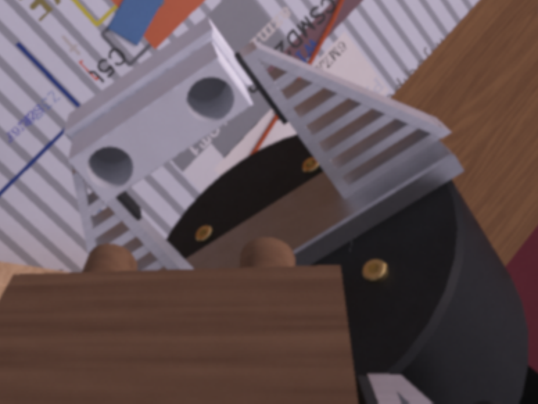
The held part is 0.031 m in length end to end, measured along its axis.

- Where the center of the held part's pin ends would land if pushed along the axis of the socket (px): (176, 168)
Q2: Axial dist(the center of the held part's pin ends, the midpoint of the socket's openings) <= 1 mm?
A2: No
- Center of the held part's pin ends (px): (188, 258)
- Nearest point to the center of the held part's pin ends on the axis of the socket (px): (165, 216)
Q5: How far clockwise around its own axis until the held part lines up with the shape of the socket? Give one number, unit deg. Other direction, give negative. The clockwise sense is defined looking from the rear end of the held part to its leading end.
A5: -25.7
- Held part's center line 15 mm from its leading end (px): (172, 341)
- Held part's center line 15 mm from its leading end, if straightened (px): (197, 332)
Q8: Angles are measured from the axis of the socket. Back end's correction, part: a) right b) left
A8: a
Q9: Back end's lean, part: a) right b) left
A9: b
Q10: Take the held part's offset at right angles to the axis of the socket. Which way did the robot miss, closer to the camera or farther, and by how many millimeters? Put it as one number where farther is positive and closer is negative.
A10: +7.3 mm
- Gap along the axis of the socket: 28.2 mm
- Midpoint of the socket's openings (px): (159, 134)
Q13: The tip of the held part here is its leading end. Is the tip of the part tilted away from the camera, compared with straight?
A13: No
